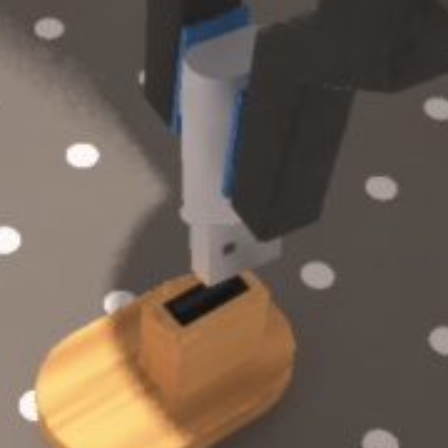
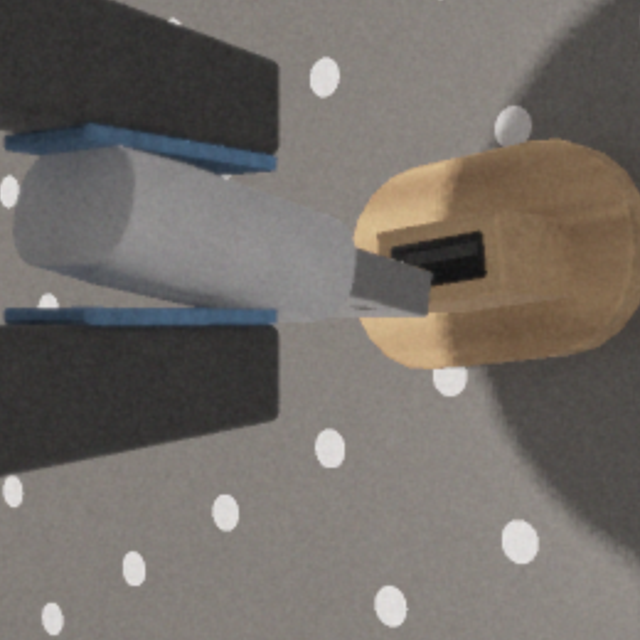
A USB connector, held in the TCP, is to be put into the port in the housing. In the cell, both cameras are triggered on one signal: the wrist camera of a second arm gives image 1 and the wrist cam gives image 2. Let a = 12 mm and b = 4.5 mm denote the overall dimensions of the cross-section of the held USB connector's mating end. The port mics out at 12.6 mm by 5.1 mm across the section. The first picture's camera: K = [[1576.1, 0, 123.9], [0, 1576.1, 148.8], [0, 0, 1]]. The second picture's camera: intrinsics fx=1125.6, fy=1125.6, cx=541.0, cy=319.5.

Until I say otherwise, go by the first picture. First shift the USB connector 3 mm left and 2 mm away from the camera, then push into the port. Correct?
No. Tilt the USB connector's rear end 6° right and 8° toward the camera, pivoting on its leading end. Turn it 6° counterclockwise, as seen from its rear end. Then make that move, and guide it straight in.
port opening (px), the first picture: [206, 296]
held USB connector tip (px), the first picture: [236, 263]
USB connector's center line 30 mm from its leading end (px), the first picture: [236, 87]
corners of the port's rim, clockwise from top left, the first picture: [161, 304], [230, 265], [252, 288], [182, 328]
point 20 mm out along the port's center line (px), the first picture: [218, 205]
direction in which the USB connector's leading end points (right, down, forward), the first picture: [0.04, 0.78, 0.63]
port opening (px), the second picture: [436, 262]
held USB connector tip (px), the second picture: [382, 295]
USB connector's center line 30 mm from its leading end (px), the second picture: [132, 223]
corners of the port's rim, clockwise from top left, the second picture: [389, 247], [482, 229], [487, 277], [393, 292]
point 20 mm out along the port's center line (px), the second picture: [306, 253]
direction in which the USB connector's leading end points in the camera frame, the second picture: [0.51, 0.16, 0.84]
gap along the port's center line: 11 mm
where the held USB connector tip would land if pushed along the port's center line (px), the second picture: [448, 297]
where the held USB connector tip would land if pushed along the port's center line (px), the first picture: [229, 311]
